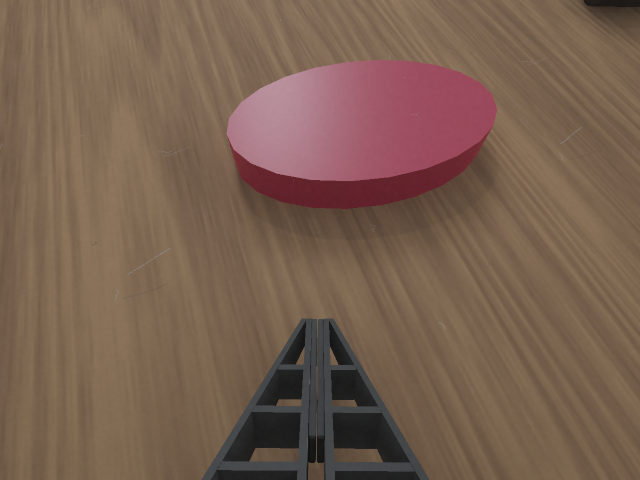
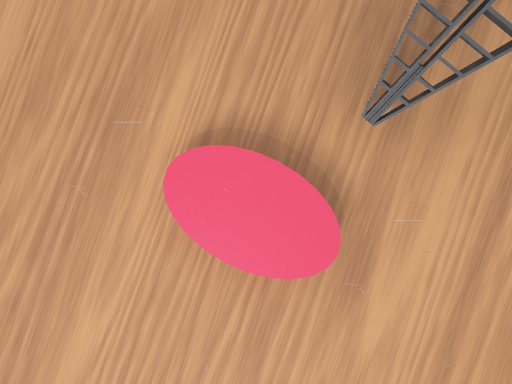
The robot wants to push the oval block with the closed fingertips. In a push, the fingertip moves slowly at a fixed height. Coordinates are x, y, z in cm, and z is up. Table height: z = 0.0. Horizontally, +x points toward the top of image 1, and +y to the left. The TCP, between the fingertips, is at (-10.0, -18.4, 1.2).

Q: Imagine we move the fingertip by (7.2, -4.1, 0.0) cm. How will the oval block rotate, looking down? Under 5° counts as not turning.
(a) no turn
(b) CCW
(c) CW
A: b
